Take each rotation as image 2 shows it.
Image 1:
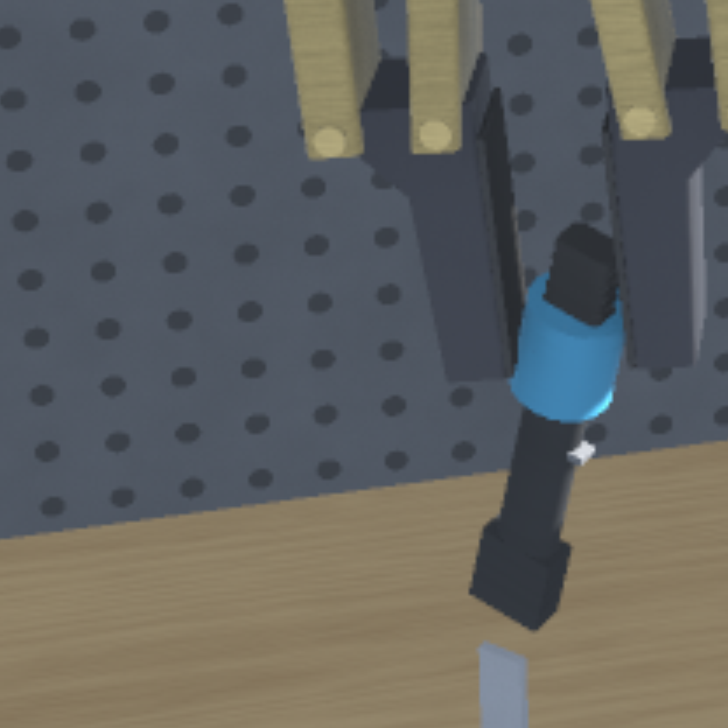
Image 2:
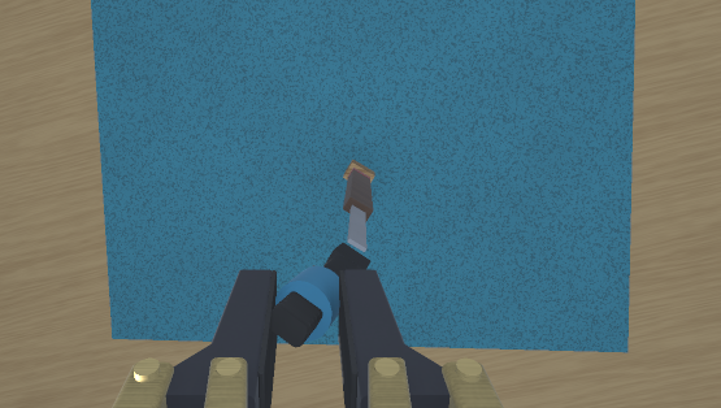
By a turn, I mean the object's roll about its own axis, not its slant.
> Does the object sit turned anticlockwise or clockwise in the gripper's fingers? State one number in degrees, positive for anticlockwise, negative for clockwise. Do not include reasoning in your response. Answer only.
-30.7
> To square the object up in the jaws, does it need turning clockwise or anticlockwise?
Anticlockwise
